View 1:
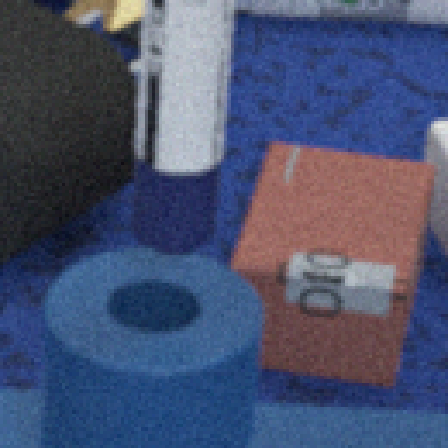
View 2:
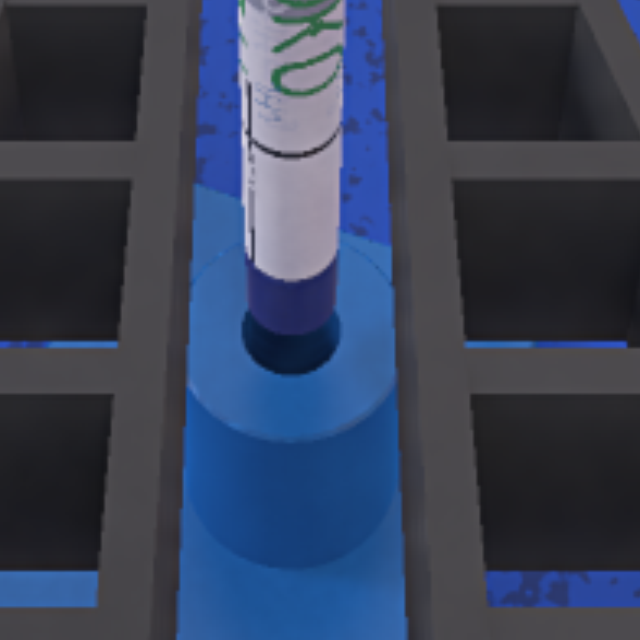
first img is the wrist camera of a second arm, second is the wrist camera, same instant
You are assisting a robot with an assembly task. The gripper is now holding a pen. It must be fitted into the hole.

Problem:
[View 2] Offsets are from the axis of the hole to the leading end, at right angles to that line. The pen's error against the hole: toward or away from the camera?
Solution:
Toward

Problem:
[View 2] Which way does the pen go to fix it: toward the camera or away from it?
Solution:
Away from the camera, 1.7 mm.
